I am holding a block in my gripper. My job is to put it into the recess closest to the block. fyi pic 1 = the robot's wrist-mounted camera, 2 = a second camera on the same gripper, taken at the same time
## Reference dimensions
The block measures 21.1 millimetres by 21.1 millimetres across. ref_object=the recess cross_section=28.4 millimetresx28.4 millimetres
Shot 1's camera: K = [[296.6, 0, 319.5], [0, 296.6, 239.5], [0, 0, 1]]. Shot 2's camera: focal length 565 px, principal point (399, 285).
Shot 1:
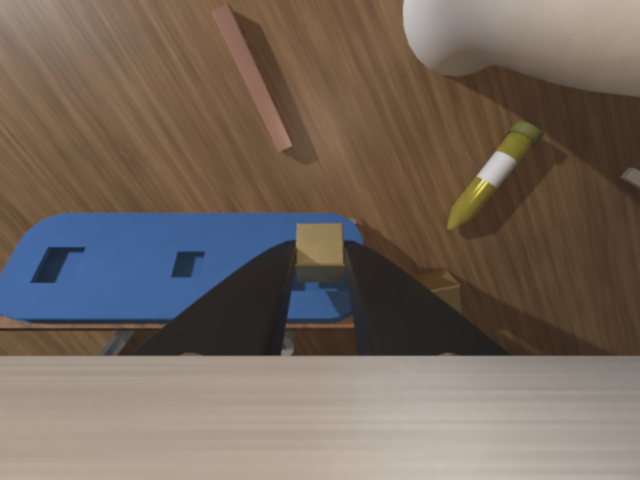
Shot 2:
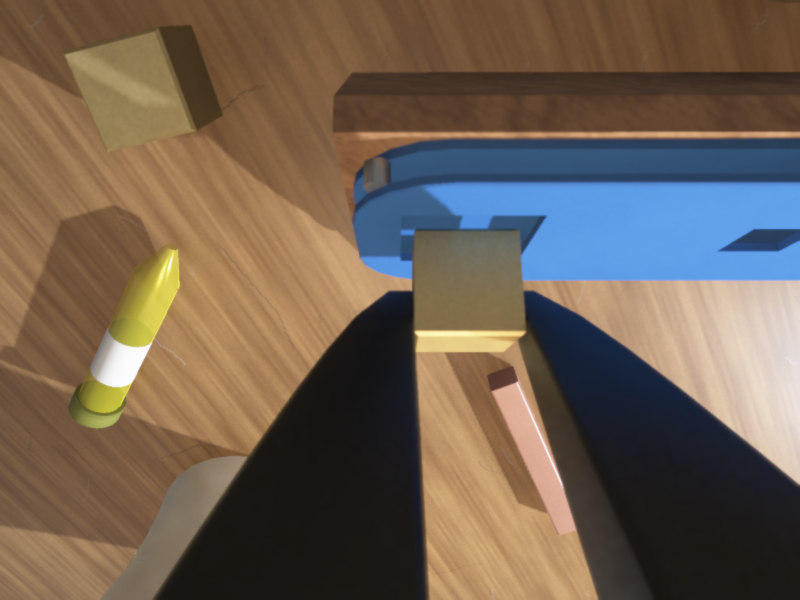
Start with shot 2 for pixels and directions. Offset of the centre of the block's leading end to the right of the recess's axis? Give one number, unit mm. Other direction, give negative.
-1
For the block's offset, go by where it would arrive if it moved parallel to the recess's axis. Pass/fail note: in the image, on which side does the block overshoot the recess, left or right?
Left
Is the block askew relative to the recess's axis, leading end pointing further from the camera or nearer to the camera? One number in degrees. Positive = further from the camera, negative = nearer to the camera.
0
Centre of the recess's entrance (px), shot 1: (317, 264)
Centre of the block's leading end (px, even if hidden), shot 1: (320, 263)
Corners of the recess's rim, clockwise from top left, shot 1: (291, 239), (344, 239), (347, 291), (288, 291)
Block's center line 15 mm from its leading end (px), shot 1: (320, 249)
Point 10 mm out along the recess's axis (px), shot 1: (317, 255)
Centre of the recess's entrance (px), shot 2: (465, 240)
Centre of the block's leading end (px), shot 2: (461, 245)
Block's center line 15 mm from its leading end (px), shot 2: (463, 312)
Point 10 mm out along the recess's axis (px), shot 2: (467, 284)
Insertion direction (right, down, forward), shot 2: [0.00, -0.96, 0.27]
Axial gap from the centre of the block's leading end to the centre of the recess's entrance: 1 mm
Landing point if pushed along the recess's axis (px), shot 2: (461, 240)
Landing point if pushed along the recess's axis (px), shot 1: (320, 264)
